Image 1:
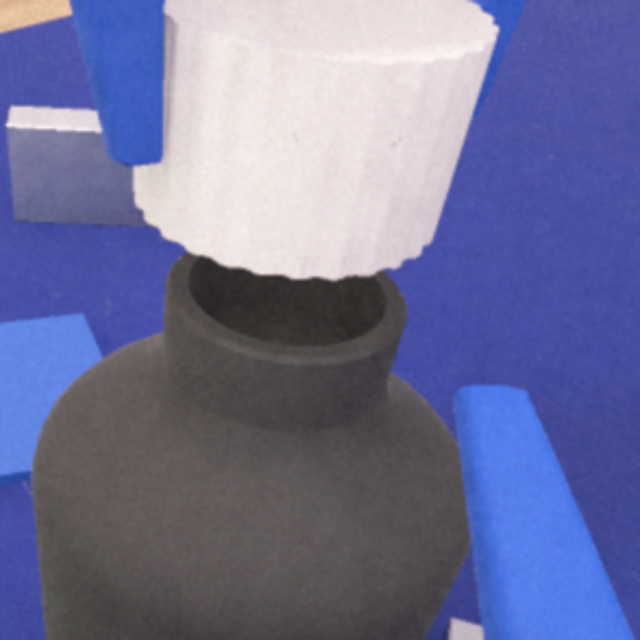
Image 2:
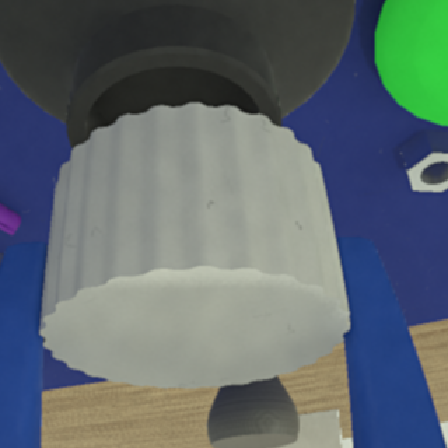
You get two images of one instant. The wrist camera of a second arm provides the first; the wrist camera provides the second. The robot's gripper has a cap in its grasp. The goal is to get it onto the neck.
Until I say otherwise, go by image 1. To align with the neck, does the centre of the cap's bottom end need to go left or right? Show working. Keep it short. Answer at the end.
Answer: Leading end at (284, 200), neck at (287, 288)
Gap along the axis ≈ 13.9 mm
Pushed straight on, it lands at (270, 285)
Its miss has a component of 17.4 px left
Scale that way ≈ 6.36 px/mm
Offset = 17.4 / 6.36 = 2.7 mm
Answer: Right
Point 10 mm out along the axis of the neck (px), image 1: (298, 227)
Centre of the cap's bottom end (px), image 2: (189, 201)
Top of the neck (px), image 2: (174, 135)
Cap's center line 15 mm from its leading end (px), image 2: (193, 281)
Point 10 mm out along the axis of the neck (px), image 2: (175, 177)
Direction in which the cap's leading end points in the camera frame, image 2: [-0.01, -0.91, 0.41]
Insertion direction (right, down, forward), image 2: [-0.01, -0.91, 0.41]
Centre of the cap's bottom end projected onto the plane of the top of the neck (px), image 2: (187, 140)

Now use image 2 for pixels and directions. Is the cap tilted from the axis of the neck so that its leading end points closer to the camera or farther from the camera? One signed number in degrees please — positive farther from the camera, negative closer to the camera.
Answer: 0

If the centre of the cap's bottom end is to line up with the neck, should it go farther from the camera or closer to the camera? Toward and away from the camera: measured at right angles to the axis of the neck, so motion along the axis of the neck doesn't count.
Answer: Closer

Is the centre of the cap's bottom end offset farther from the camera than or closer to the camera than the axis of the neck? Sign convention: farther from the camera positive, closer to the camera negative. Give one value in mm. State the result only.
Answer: +1.6
